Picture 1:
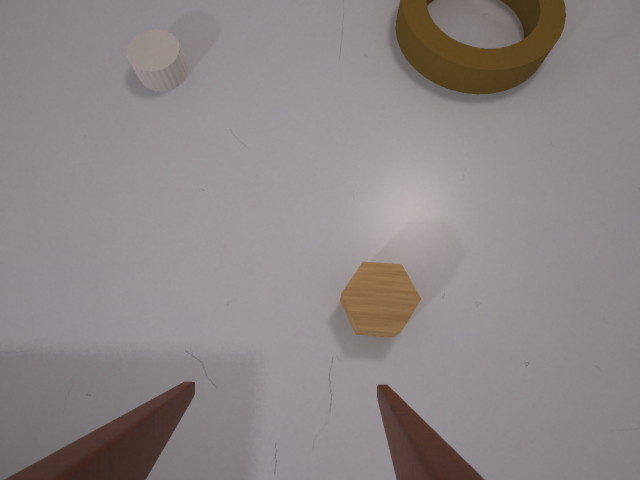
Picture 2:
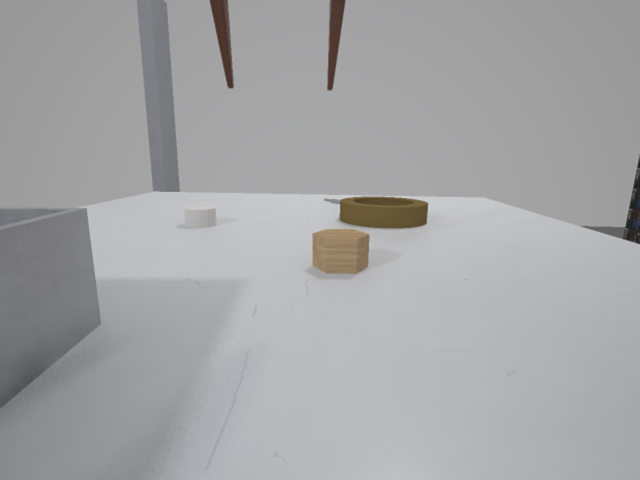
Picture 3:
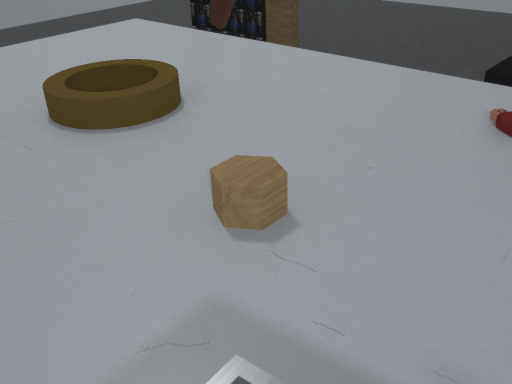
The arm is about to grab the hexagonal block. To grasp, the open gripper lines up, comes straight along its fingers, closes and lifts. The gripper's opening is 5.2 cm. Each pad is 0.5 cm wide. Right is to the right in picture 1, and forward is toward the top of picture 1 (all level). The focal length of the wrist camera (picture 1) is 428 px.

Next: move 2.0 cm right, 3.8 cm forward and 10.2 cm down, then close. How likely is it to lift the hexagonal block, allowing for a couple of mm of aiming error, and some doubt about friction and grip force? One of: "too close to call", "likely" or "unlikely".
unlikely

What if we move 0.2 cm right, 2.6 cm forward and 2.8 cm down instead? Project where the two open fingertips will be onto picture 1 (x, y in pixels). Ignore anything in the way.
(227, 313) and (369, 315)

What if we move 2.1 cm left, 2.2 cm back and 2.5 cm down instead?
(144, 460) and (304, 463)

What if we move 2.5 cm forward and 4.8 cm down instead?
(233, 322) and (359, 323)

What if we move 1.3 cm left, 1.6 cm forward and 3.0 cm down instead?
(187, 339) and (329, 341)

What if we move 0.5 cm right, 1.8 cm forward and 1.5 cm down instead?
(226, 332) and (383, 334)

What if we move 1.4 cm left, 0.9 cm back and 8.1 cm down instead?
(212, 407) and (325, 409)
